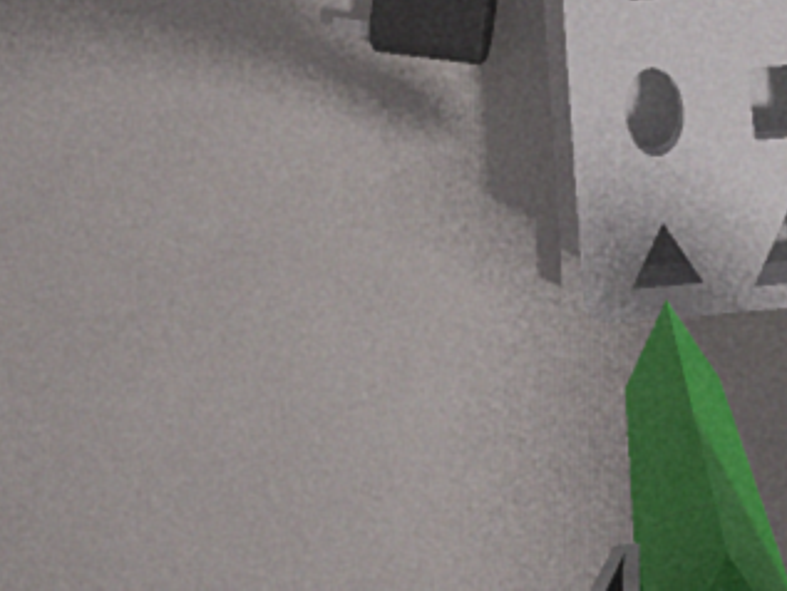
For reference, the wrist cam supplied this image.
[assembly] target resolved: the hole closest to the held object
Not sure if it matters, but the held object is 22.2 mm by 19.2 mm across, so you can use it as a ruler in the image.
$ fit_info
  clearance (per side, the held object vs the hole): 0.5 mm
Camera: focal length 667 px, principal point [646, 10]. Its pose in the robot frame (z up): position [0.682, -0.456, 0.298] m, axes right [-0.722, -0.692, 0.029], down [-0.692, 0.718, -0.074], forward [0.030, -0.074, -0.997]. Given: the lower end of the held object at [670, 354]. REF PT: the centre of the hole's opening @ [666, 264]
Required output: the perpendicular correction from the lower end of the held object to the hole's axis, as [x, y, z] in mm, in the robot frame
[-0.9, -3.1, 0.0]
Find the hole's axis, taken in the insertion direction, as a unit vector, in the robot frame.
[0.00, 0.00, -1.00]
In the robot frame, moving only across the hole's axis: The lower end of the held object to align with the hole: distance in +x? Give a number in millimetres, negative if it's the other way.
-1
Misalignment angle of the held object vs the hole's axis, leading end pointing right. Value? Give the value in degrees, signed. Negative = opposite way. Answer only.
-2
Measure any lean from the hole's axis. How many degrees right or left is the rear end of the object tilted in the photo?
2° right.
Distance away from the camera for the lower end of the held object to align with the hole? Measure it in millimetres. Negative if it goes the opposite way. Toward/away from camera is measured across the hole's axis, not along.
-1
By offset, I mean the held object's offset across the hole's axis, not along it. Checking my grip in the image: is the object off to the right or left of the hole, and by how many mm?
Left, 3 mm
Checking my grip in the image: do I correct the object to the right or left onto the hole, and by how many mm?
Right, 3 mm
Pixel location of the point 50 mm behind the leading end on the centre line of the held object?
[701, 503]
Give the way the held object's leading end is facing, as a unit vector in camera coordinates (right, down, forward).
[-0.06, 0.04, 1.00]
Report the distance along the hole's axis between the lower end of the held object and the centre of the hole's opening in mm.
Hard to tell at this size: about 57 to 82 mm. A closer look would help.
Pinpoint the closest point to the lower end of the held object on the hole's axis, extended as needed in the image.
[682, 347]
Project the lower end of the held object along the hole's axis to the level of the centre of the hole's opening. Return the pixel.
[657, 269]
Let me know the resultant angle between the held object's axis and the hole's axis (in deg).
3°
